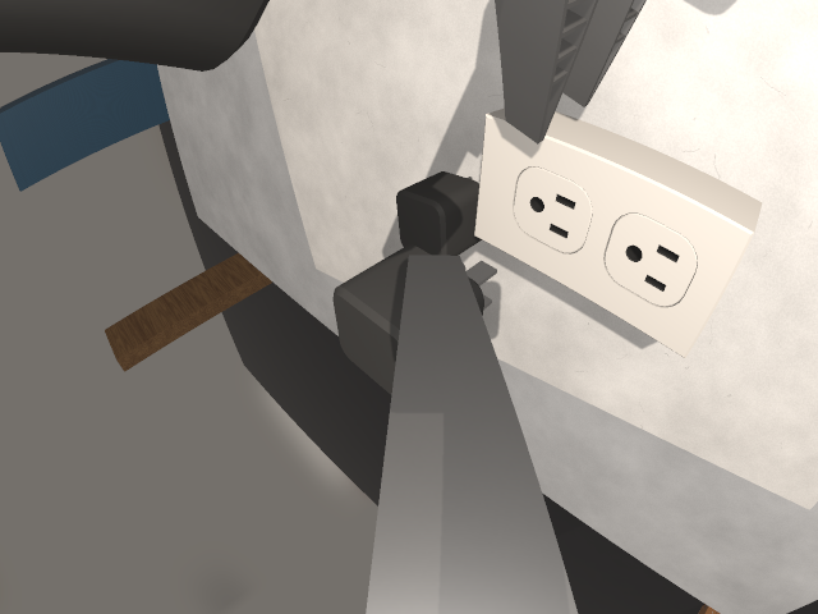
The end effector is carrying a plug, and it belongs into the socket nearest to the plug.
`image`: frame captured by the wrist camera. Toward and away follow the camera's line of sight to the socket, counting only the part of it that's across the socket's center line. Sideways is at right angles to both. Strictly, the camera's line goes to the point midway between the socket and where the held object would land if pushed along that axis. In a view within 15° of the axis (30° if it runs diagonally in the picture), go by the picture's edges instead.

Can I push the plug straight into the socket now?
No. Shift the plug 3 mm toward the top of the picture and 9 mm toward the viewer. Then slide it straight in.
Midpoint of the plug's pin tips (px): [475, 274]
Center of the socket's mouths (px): [550, 210]
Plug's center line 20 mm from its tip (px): [433, 304]
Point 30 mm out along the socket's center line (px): [504, 242]
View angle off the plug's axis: 50°
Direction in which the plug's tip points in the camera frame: [0.71, -0.49, 0.51]
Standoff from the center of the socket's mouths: 40 mm
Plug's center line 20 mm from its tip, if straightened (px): [433, 304]
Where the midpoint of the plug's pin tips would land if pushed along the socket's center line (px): [539, 228]
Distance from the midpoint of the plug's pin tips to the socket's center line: 10 mm
